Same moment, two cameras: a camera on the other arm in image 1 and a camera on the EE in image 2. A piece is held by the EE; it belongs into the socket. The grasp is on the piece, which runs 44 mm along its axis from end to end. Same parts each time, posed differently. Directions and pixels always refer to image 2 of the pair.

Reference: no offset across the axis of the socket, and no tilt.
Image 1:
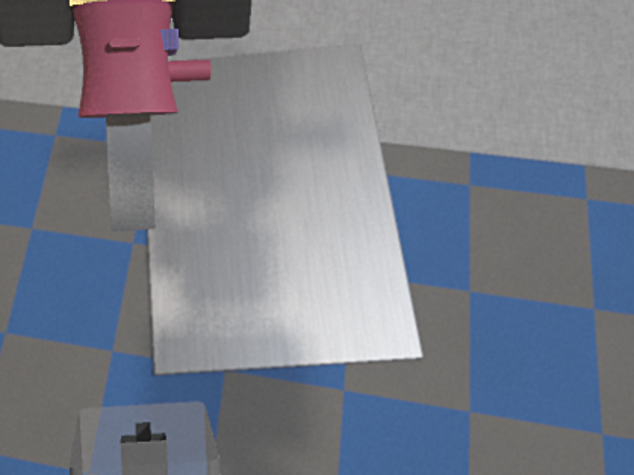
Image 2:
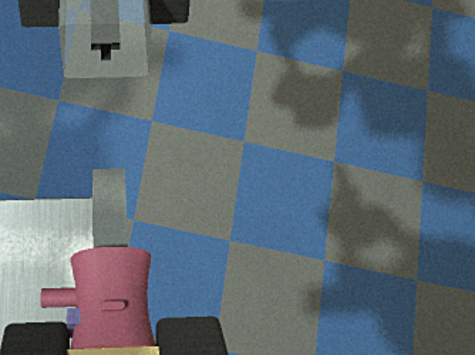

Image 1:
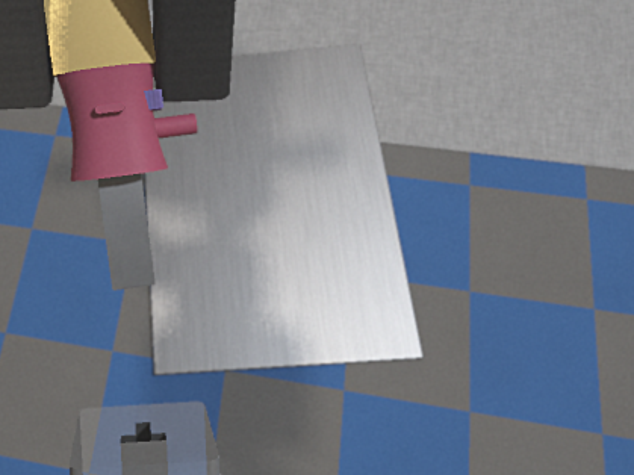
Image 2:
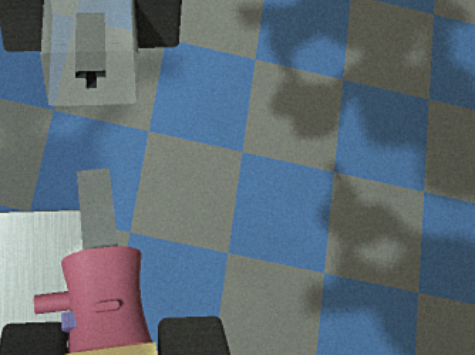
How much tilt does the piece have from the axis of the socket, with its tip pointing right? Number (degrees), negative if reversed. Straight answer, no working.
-5
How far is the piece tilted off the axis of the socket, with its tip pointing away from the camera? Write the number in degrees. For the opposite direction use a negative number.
0
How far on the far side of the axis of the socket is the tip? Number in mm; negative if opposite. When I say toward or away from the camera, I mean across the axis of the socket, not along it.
1.3
